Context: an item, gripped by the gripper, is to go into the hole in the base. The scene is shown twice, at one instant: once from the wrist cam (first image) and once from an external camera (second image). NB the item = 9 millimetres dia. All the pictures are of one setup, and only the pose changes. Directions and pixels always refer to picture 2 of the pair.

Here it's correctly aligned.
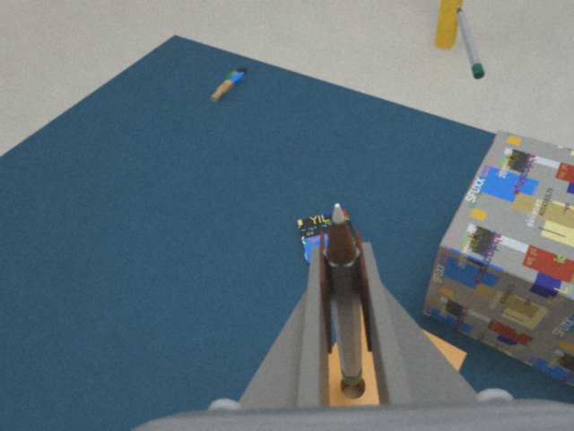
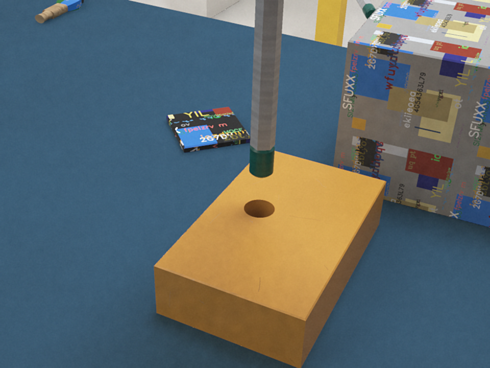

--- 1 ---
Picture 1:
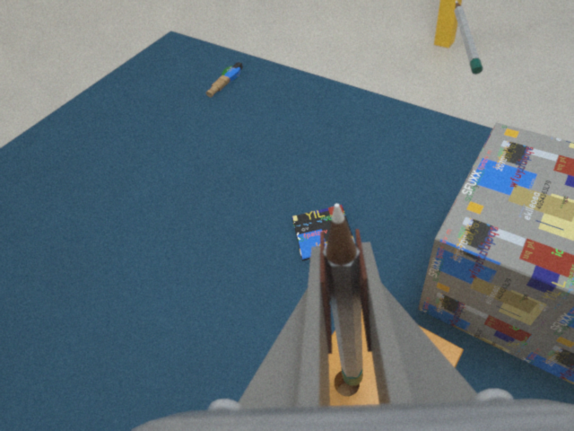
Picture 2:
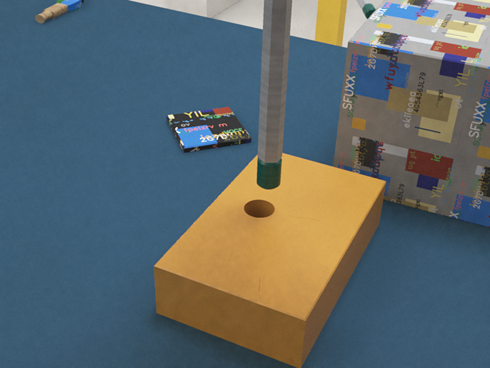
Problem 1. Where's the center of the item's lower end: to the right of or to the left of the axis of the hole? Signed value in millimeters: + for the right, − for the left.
2.9

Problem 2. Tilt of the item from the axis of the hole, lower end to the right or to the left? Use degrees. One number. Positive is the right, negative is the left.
0

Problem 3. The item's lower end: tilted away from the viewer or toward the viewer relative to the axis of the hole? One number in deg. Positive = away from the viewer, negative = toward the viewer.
0

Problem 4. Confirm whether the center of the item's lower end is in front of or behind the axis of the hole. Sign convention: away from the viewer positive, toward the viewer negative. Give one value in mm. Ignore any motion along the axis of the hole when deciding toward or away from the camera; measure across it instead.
0.5

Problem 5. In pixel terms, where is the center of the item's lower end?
[268, 184]

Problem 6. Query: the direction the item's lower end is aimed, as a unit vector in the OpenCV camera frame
[-0.03, 0.83, 0.56]

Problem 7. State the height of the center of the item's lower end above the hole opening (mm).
10.9 mm

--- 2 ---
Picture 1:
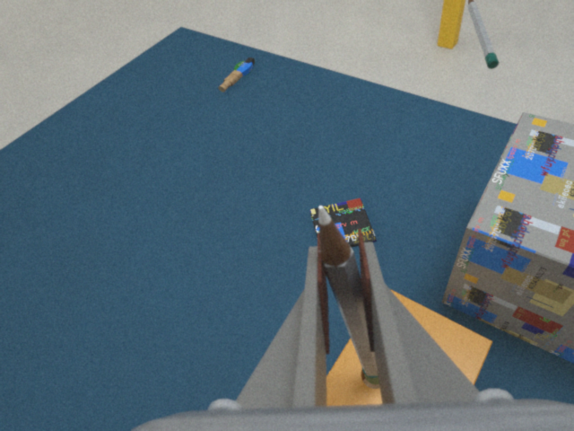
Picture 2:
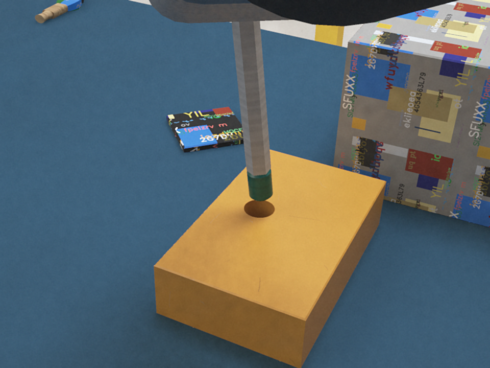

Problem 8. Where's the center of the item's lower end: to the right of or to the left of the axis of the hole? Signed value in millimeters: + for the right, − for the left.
0.5

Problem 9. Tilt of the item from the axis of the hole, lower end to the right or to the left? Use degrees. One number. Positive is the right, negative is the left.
6

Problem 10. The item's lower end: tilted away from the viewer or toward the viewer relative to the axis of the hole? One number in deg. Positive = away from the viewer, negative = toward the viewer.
2

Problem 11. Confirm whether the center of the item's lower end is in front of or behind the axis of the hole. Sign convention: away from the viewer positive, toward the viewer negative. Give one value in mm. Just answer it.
-1.9

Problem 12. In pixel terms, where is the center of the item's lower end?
[261, 195]

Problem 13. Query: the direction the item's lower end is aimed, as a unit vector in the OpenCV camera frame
[0.08, 0.81, 0.57]

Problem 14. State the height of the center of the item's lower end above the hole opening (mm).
7.3 mm

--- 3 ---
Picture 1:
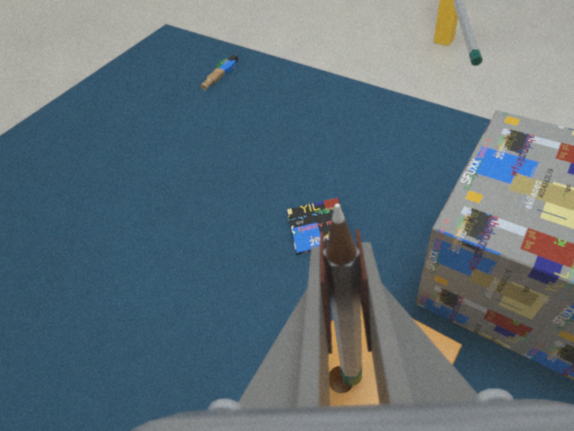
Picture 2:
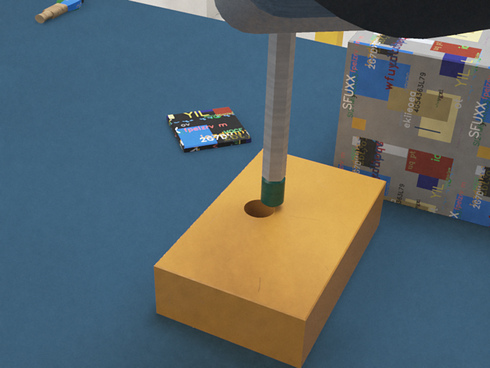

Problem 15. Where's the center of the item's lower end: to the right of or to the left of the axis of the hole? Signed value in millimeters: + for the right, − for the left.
4.7

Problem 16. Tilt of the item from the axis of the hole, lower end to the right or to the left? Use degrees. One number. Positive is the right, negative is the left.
0

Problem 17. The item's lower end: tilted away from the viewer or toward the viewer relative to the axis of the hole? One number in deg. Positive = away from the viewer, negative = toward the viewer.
0

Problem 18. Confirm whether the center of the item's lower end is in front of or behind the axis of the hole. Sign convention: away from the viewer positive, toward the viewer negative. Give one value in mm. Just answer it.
1.9

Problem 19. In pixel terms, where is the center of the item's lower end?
[272, 201]

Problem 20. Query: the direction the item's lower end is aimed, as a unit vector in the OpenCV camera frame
[-0.03, 0.83, 0.56]

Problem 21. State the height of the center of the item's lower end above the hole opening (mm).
2.1 mm

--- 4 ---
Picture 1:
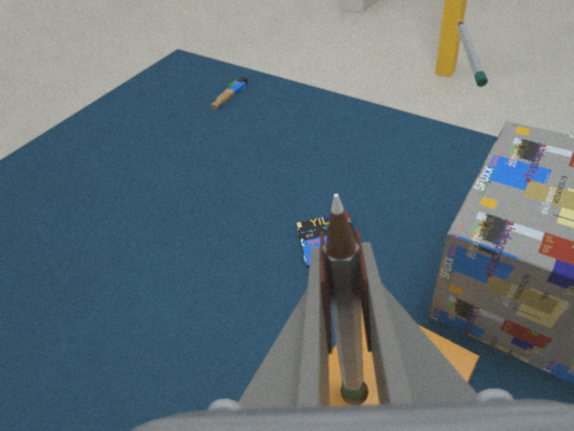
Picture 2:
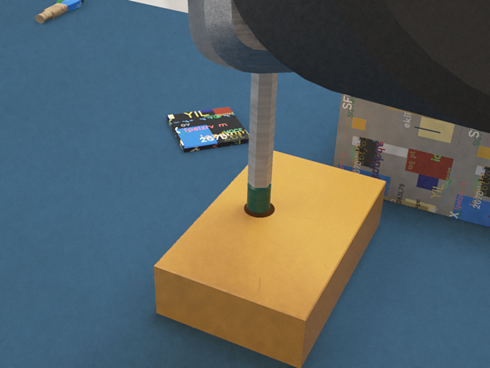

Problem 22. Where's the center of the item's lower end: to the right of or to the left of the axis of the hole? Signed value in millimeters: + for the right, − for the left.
-0.4

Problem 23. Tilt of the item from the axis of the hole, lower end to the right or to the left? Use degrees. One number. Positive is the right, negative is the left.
0

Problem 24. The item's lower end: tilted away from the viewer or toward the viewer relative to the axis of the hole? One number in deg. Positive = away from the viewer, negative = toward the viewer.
0

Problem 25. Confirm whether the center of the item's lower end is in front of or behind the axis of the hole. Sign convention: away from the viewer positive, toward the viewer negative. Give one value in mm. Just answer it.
0.0

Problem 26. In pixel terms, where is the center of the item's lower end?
[258, 208]

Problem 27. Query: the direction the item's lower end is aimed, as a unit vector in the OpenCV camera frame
[-0.03, 0.83, 0.55]

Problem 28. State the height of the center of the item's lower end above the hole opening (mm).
0.2 mm

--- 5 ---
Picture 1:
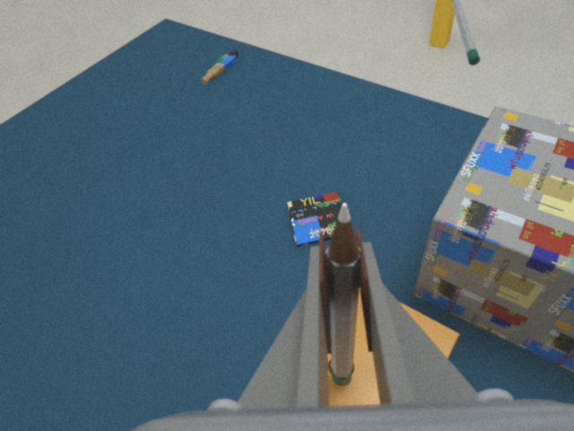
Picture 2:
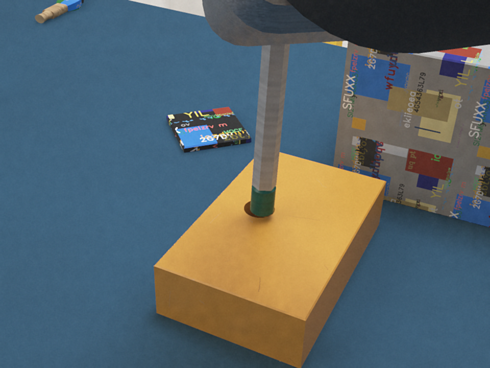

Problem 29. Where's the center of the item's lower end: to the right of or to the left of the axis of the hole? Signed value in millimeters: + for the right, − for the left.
1.0

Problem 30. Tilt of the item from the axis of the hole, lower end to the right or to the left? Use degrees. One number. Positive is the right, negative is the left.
-2

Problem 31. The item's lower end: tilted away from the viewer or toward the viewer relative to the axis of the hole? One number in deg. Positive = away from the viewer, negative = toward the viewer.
0

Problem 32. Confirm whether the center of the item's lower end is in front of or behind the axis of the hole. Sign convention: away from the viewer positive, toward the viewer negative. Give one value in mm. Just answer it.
-4.7

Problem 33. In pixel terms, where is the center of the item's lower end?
[261, 211]

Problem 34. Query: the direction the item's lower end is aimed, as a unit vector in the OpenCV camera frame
[-0.06, 0.83, 0.55]

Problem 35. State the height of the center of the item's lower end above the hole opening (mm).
2.2 mm
